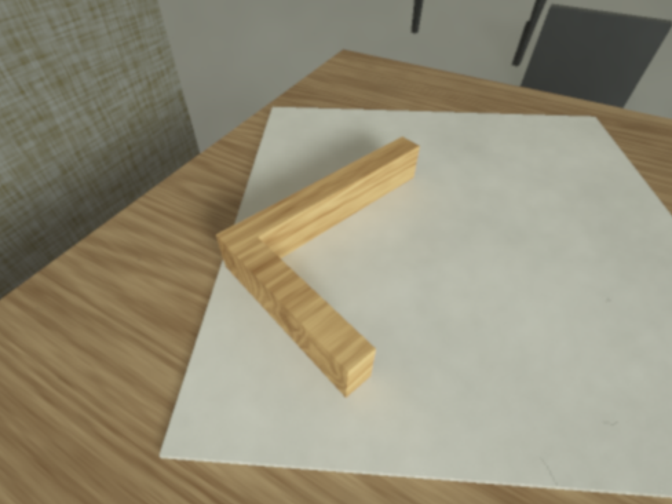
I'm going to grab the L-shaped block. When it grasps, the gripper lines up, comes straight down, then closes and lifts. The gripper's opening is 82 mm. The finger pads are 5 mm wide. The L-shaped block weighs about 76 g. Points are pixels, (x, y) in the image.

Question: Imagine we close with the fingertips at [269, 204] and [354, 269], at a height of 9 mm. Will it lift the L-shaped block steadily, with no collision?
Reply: Yes.
